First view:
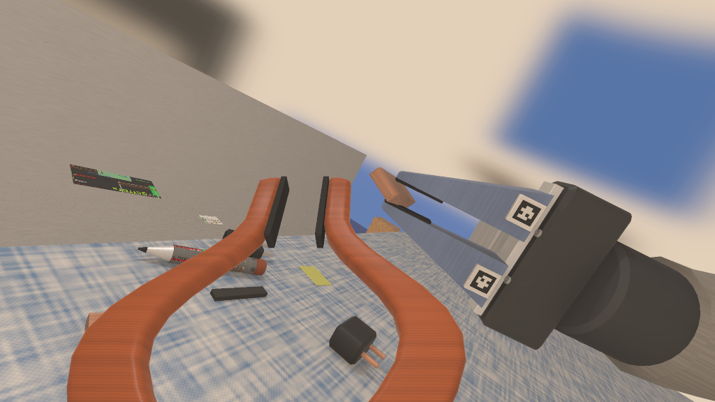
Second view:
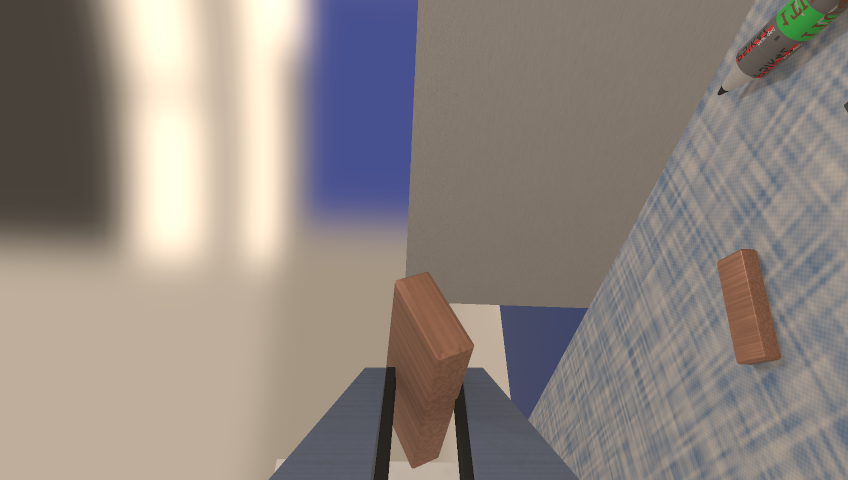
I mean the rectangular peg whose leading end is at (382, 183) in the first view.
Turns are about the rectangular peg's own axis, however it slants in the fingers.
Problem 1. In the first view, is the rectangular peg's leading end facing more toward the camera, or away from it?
toward

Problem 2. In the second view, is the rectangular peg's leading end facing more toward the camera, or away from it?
away

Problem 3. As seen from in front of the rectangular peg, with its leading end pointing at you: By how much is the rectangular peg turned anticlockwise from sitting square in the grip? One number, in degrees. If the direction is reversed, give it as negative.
-25.7

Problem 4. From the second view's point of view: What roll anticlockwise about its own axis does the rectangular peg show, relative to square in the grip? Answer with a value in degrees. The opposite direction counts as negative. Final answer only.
+25.7
